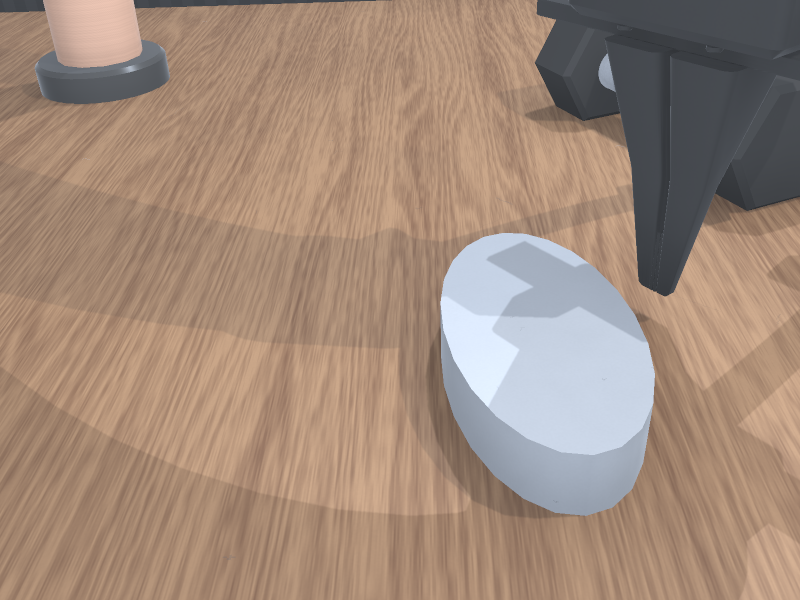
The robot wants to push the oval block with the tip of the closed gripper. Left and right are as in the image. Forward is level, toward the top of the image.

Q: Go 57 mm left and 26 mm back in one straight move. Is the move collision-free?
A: No.
